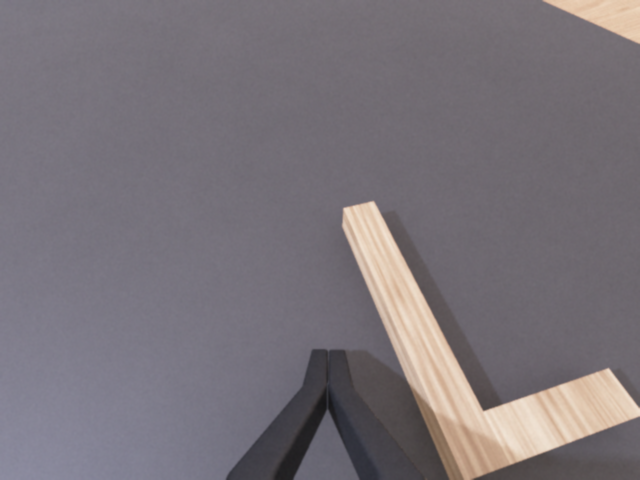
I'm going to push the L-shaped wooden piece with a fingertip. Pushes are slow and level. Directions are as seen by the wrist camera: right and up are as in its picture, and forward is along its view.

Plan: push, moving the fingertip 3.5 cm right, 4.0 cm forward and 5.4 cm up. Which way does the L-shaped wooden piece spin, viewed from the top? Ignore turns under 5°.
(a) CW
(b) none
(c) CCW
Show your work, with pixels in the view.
The push goes from [328, 361] to [393, 232].
In the view, it goes mostly up.
The center of mass is at [444, 343].
The push's line passes left of the center of mass.
Pushing up, left of the center of mass, turns it clockwise.
Answer: a
